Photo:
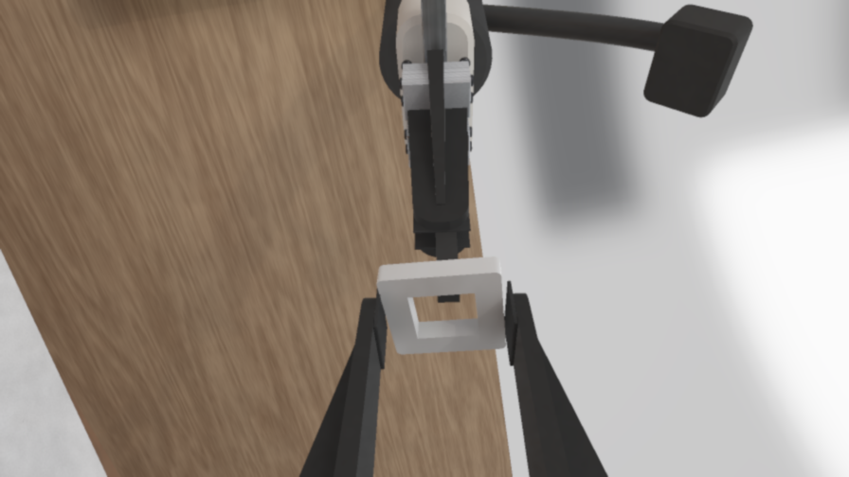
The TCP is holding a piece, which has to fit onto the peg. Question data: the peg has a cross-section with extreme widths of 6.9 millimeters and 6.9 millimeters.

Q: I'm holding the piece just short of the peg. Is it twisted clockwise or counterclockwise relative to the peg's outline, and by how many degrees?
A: Counterclockwise, 5 degrees.
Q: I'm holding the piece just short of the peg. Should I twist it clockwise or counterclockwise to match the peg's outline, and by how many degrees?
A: Clockwise, 5 degrees.
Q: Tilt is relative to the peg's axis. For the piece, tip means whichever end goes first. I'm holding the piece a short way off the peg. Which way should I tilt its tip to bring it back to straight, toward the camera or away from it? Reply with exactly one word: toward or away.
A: toward
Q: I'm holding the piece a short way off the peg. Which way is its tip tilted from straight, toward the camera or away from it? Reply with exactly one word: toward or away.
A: away
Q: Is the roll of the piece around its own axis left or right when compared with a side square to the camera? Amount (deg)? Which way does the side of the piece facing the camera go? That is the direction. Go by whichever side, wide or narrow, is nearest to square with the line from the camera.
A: Left, 7°
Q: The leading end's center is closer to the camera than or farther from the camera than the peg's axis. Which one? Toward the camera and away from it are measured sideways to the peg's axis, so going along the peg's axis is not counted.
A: Closer
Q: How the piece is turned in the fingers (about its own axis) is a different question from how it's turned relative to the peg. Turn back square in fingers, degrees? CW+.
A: +5°
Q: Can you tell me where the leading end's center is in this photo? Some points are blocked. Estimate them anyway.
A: (444, 300)
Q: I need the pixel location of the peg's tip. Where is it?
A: (448, 295)
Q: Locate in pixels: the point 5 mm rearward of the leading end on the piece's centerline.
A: (444, 313)
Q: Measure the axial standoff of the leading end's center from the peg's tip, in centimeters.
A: 0.29 cm
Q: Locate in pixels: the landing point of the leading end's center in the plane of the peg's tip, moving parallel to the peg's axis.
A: (444, 292)
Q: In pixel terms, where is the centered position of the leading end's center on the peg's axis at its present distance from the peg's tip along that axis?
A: (449, 303)
